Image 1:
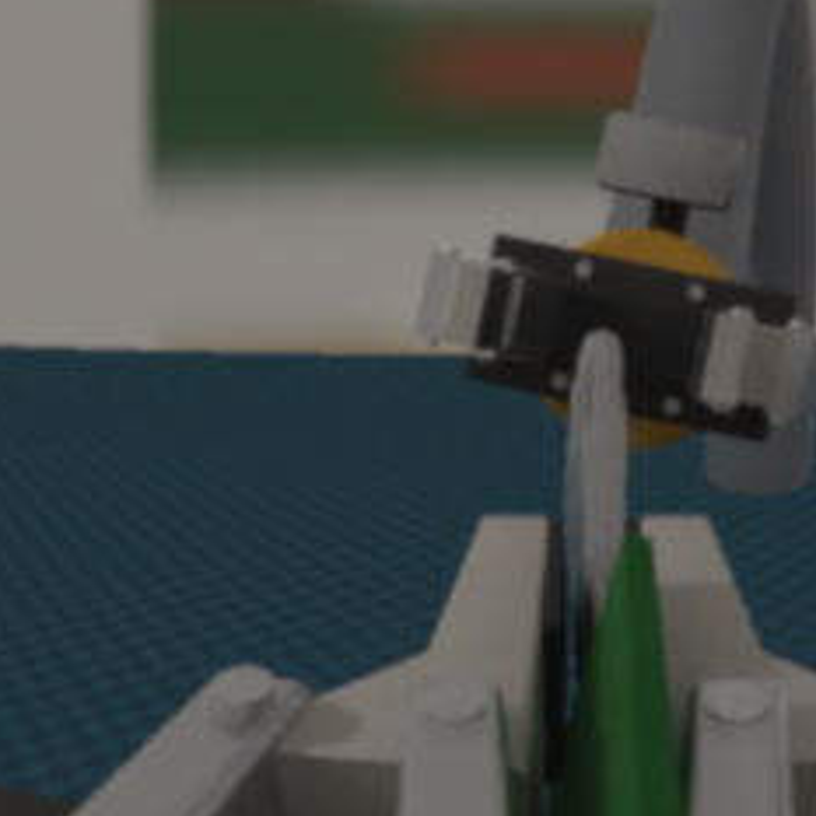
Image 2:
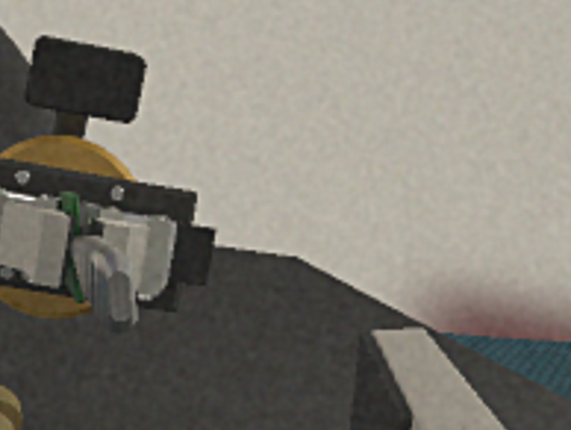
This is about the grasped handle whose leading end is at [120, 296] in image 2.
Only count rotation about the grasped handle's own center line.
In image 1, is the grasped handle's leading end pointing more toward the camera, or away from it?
Away
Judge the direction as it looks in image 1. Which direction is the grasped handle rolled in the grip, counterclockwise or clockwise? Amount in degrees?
Clockwise, 13.6 deg
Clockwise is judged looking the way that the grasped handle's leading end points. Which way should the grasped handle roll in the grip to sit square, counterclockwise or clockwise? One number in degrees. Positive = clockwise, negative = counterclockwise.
-13.6
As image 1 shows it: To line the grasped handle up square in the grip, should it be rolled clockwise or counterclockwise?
Counterclockwise
